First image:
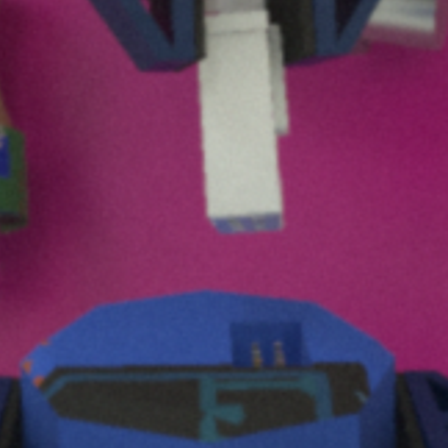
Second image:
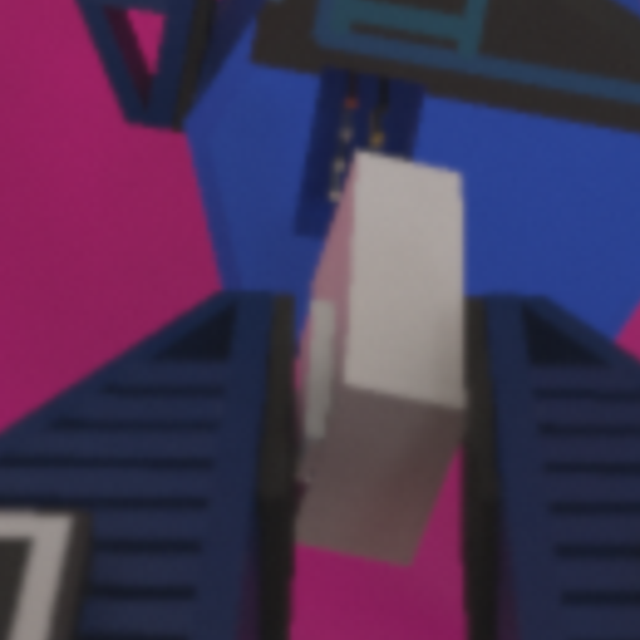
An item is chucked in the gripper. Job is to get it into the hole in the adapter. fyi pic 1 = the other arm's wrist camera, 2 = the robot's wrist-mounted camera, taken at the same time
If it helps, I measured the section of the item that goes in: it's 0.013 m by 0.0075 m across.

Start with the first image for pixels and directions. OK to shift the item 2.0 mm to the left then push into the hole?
Not yet. That move goes the wrong way. Tilt the item's rear end 3 degrees to the right and 22 degrees nearer to the camera, pivoting on its tip. Twist it 5 degrees anticlockwise, as seen from its rear end. Move the item 2.0 mm to the right. Then push it straight in.

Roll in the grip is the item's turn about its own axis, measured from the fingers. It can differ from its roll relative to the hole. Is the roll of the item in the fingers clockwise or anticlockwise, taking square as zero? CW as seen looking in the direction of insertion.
Clockwise

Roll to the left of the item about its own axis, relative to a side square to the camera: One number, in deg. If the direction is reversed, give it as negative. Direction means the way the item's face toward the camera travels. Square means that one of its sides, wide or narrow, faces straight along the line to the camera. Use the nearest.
+3
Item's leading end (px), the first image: (247, 224)
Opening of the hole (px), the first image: (268, 342)
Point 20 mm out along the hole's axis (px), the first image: (265, 158)
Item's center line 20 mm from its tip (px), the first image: (235, 46)
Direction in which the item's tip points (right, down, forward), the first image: [0.05, 0.94, -0.34]
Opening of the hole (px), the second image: (358, 159)
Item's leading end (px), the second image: (385, 227)
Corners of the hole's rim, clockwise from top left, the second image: (322, 65), (426, 84), (395, 253), (291, 234)
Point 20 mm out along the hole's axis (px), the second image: (356, 263)
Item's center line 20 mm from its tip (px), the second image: (378, 457)
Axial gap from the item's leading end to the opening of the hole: 12.9 mm
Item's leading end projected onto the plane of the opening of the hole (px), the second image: (384, 163)
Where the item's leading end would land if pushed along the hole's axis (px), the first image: (249, 343)

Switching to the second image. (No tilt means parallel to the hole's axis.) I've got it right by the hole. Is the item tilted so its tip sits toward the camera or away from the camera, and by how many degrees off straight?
Tip toward the camera, 22°

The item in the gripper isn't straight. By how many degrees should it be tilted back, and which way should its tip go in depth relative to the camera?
22°, tip away from the camera
